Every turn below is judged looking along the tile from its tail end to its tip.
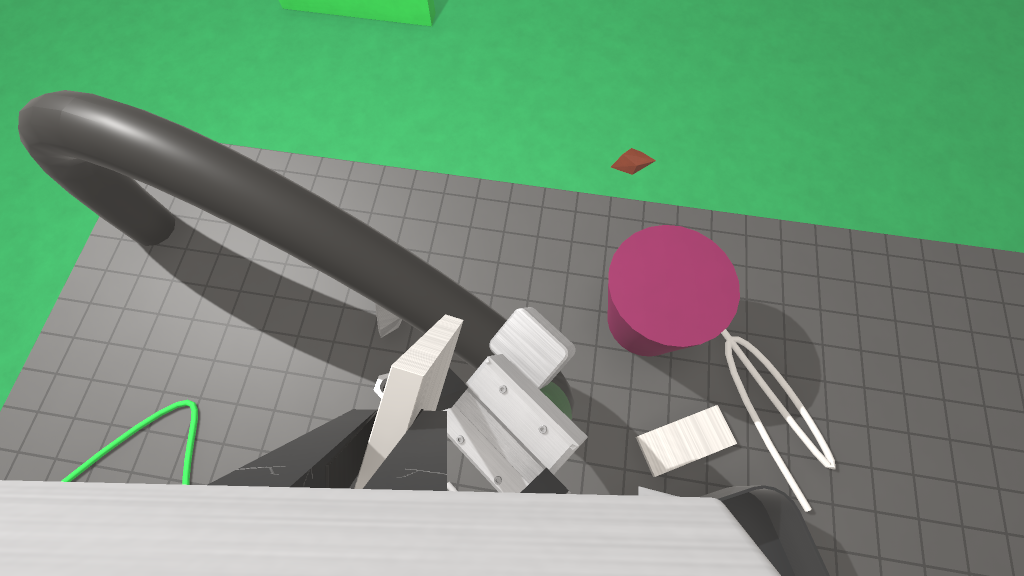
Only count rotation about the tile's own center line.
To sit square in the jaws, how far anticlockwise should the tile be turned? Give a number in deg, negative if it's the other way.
+16.7

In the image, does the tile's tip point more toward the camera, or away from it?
Away
